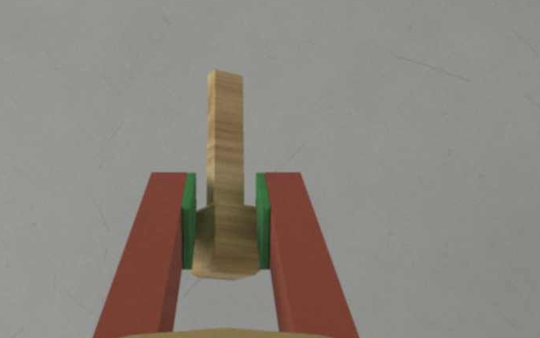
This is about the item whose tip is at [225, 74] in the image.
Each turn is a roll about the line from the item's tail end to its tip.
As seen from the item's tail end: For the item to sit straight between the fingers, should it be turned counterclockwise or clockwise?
counterclockwise
